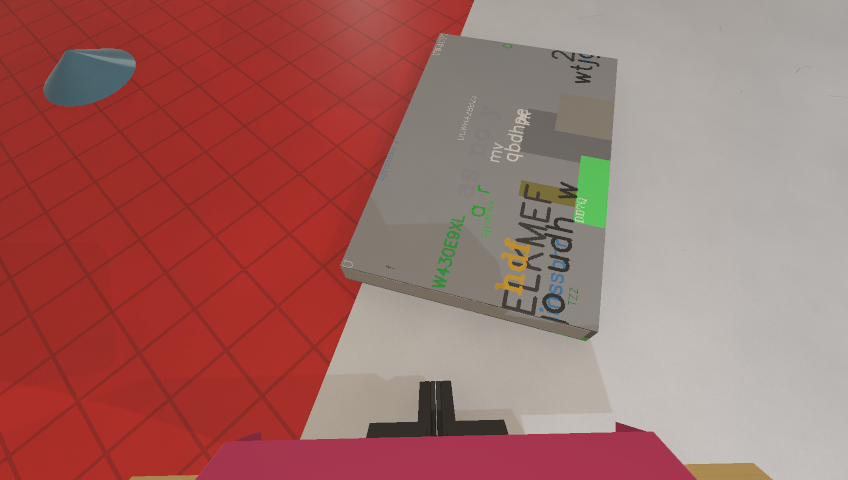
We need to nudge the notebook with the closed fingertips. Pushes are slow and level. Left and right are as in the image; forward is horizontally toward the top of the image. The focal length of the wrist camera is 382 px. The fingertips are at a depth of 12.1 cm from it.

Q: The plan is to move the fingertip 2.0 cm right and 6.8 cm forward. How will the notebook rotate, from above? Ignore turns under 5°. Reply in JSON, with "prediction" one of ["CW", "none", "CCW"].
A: {"prediction": "none"}

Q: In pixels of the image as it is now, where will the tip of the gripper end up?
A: [482, 219]

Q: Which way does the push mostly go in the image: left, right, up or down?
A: up

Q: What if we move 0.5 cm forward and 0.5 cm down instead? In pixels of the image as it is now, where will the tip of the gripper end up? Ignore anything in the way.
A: [435, 389]

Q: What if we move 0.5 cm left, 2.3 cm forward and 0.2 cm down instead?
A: [419, 331]

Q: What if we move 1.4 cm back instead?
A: [436, 451]

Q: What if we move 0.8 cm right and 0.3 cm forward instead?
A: [460, 393]
